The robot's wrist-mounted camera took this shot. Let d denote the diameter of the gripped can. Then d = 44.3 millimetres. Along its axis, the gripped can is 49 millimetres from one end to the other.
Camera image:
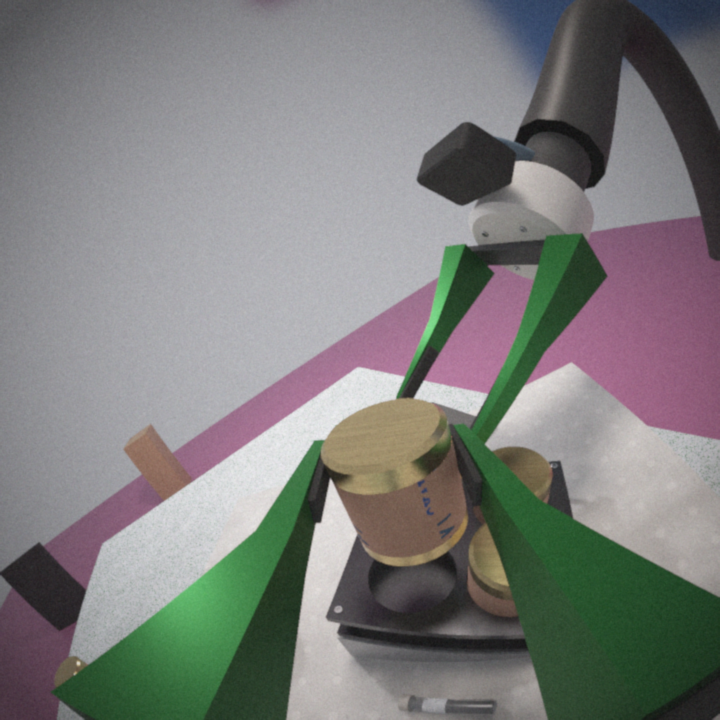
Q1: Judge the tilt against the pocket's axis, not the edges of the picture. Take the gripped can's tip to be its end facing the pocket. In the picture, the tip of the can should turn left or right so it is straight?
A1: left
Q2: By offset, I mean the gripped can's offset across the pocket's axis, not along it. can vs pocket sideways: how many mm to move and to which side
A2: 5.0 mm, left
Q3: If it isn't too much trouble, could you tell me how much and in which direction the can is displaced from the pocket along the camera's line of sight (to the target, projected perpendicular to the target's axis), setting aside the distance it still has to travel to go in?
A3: 5.2 mm toward the camera
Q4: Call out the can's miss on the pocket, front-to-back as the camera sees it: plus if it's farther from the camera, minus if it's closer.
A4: -5.2 mm
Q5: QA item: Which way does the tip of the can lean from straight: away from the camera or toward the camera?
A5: The tip leans 6° toward the camera.
